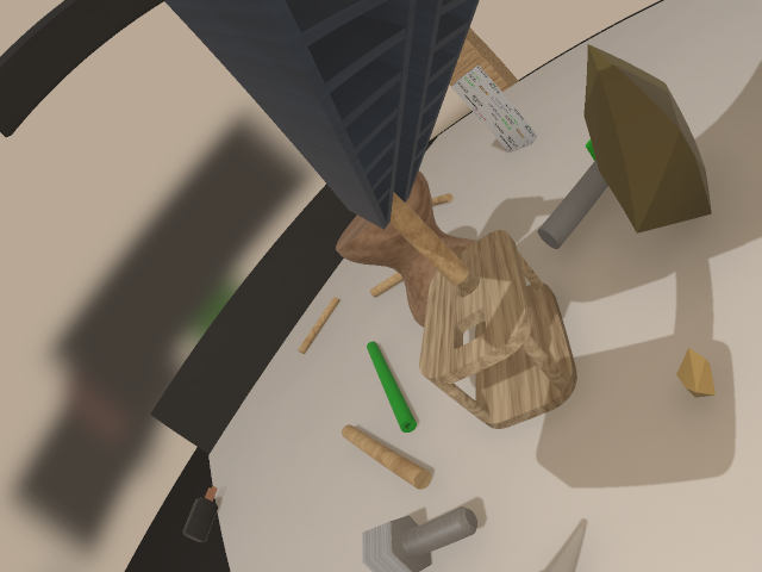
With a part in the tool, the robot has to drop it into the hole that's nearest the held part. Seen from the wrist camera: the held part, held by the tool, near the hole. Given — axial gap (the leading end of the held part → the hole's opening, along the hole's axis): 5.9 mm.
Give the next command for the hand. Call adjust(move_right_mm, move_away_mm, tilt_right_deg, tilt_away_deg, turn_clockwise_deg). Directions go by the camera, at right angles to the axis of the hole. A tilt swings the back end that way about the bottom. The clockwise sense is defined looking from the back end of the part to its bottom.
adjust(-0.1, 0.1, 0, 0, 0)
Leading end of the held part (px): [460, 276]
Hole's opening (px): [468, 285]
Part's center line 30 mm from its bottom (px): [410, 226]
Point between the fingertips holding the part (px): [379, 203]
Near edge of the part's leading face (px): [463, 280]
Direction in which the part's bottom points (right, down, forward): [0.71, 0.62, 0.33]
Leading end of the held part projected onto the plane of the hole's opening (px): [468, 285]
